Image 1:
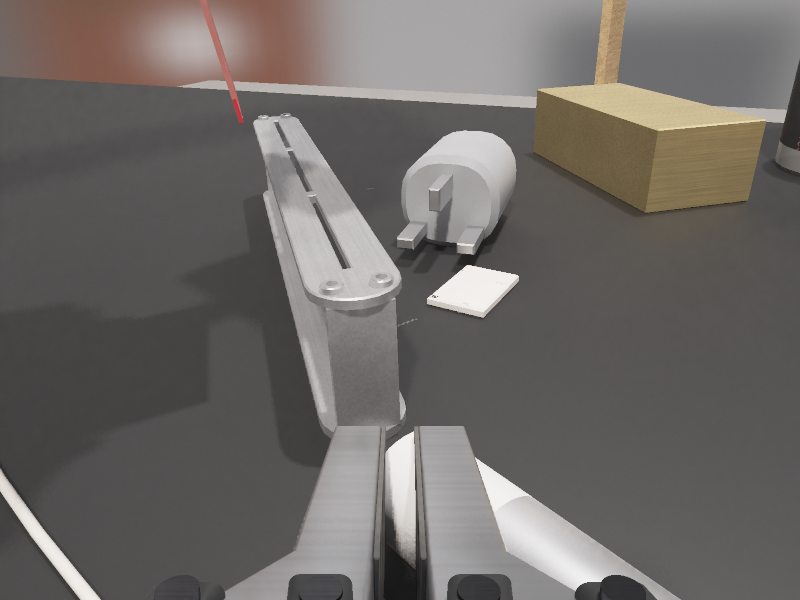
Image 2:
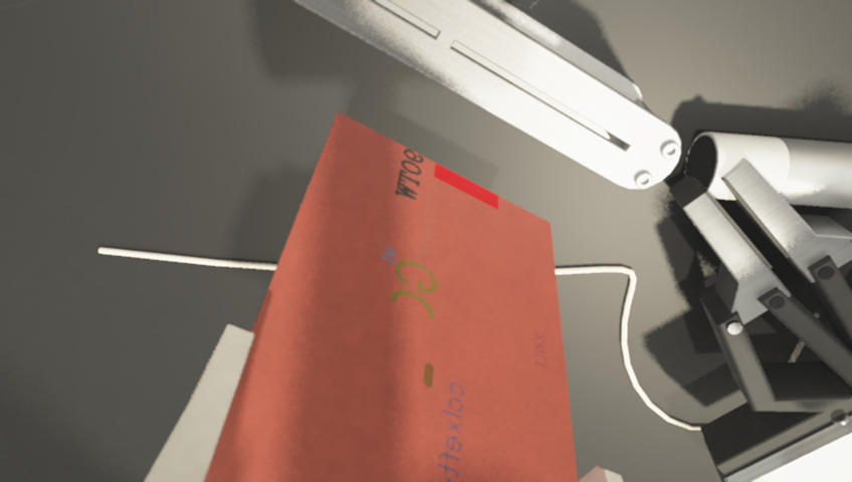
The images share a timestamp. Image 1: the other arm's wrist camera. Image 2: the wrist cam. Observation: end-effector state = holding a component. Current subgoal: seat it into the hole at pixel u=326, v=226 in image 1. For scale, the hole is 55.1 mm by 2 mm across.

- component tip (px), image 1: (237, 103)
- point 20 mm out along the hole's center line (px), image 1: (319, 148)
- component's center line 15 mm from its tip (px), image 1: (217, 42)
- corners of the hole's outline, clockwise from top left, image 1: (308, 196), (315, 195), (351, 266), (342, 267)
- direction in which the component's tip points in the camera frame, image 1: [0.20, 0.85, 0.49]
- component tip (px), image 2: (449, 171)
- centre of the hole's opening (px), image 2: (545, 99)
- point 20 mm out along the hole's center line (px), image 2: (560, 130)
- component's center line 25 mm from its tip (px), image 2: (441, 249)
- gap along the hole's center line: 28.8 mm
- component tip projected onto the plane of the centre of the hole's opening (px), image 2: (445, 120)
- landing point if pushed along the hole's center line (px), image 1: (253, 211)

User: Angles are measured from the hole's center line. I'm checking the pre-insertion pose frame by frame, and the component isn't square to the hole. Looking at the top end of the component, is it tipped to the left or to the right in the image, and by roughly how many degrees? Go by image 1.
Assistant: To the left, about 10°

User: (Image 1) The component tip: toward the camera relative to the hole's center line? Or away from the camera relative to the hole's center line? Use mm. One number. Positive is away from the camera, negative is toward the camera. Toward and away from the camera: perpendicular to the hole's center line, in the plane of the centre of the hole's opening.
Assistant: 17.8

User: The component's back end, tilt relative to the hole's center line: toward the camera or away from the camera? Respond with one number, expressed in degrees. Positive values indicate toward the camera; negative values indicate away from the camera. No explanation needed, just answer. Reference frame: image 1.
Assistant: 1

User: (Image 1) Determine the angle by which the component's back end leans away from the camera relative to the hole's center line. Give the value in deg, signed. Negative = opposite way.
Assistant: -1
